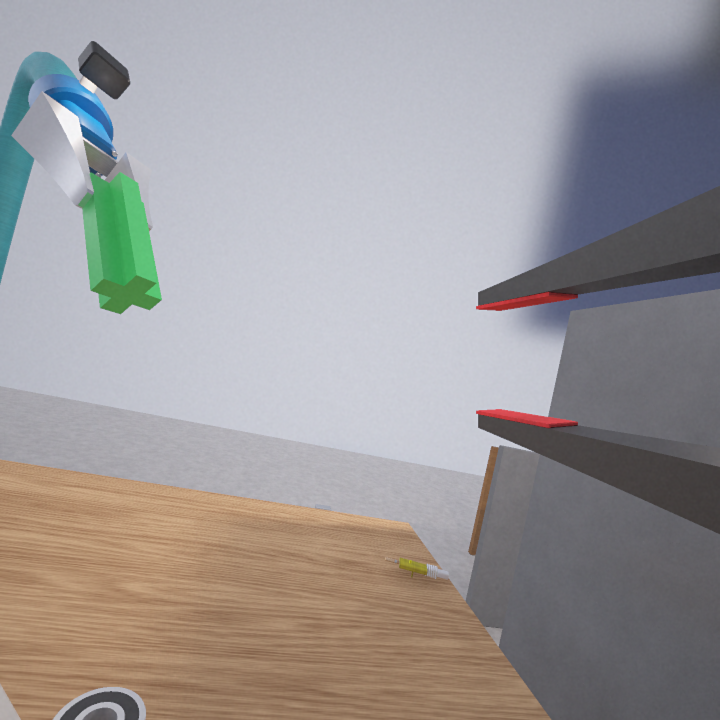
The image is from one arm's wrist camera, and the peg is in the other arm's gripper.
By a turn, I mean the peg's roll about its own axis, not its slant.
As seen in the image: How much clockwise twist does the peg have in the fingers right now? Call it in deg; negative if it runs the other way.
-2
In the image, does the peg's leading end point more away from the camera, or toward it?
toward
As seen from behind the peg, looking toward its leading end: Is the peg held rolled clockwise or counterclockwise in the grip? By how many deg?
2° clockwise
